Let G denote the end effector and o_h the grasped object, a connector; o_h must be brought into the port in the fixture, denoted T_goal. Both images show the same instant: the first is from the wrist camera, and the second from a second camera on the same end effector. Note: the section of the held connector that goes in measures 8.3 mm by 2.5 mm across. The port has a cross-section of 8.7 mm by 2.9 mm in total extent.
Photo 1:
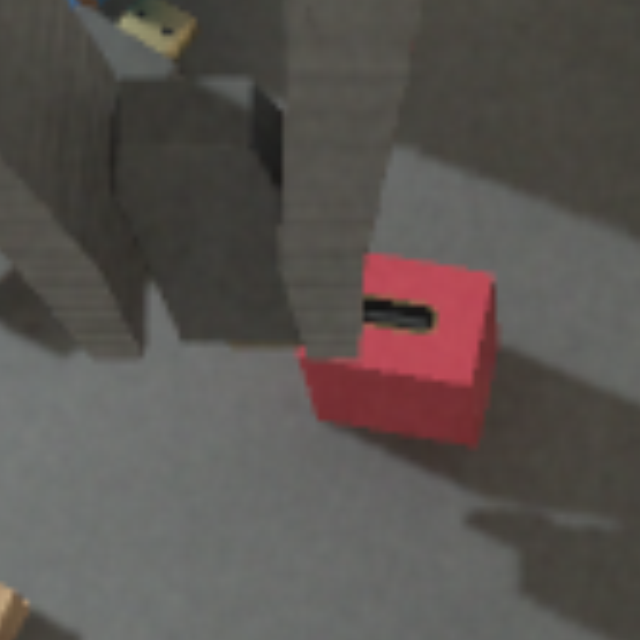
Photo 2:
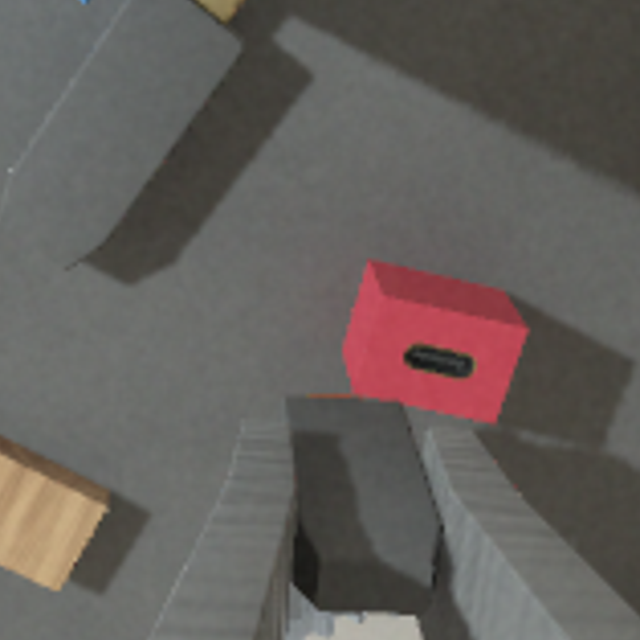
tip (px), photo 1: (264, 339)
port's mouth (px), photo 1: (395, 314)
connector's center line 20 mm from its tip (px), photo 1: (232, 245)
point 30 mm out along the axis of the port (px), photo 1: (364, 155)
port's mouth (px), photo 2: (439, 361)
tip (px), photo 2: (333, 402)
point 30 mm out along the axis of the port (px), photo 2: (484, 463)
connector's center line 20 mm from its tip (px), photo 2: (349, 477)
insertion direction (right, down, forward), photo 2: [-0.01, -0.47, 0.89]
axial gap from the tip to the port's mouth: 4 mm
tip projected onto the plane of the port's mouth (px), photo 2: (331, 391)
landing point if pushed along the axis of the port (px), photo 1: (270, 355)
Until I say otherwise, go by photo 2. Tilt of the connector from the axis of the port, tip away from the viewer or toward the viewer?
toward
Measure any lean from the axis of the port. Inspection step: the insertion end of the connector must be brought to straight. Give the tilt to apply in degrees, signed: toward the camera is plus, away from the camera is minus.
-2°
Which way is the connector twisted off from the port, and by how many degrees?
Counterclockwise, 10°
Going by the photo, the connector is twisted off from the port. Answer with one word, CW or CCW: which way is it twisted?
CCW
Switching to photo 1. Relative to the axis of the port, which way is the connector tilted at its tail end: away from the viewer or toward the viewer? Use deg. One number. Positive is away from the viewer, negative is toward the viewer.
-2
